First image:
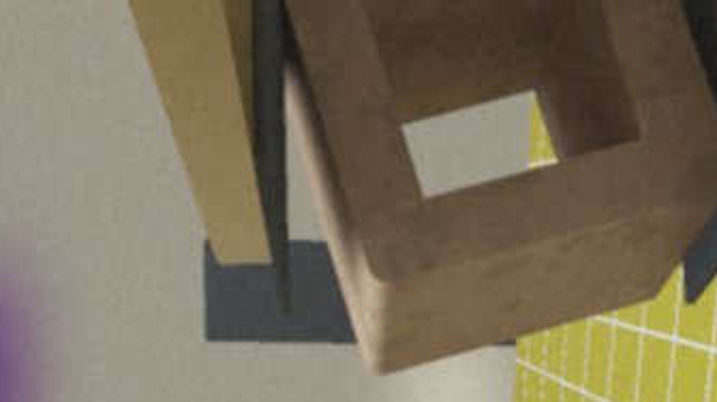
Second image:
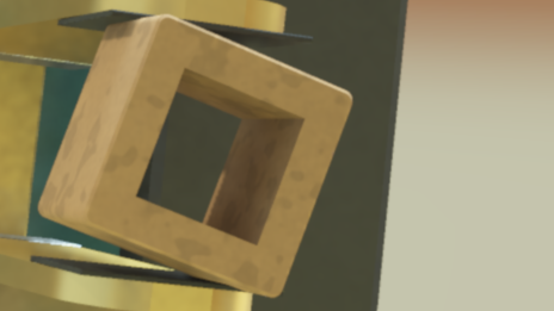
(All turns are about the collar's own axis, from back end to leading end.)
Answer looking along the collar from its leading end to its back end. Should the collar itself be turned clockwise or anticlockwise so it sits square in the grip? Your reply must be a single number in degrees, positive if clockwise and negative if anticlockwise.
-14.8
